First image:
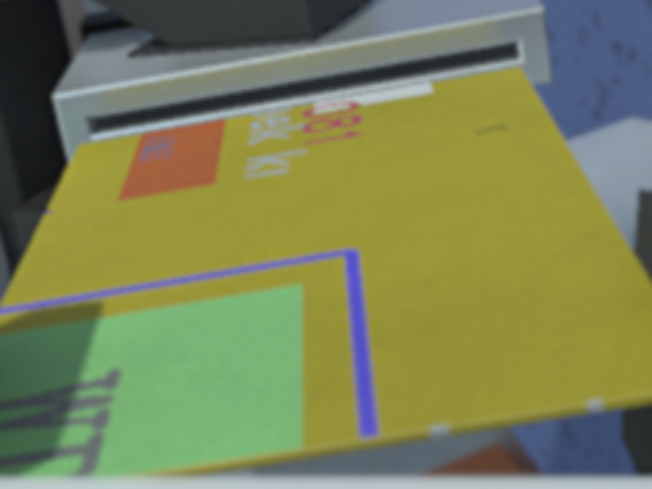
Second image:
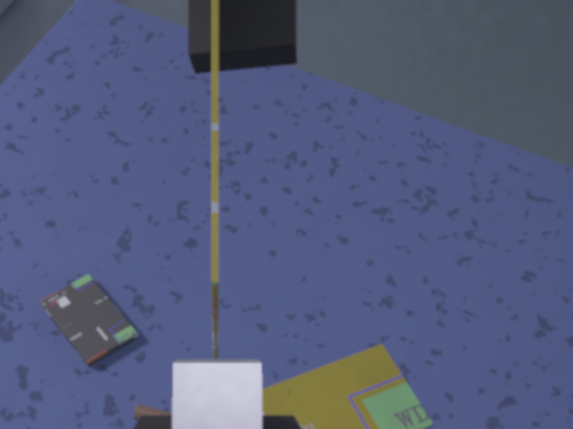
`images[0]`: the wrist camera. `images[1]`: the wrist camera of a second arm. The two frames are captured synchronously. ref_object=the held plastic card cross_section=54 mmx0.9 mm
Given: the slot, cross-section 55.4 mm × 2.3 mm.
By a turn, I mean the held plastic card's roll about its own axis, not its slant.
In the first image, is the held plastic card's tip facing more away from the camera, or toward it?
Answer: Away

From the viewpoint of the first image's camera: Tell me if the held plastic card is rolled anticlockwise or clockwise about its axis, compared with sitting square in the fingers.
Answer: Anticlockwise

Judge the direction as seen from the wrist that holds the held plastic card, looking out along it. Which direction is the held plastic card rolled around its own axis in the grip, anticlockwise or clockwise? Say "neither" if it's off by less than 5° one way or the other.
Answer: Anticlockwise

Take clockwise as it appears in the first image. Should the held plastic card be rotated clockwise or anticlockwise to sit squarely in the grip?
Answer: Clockwise
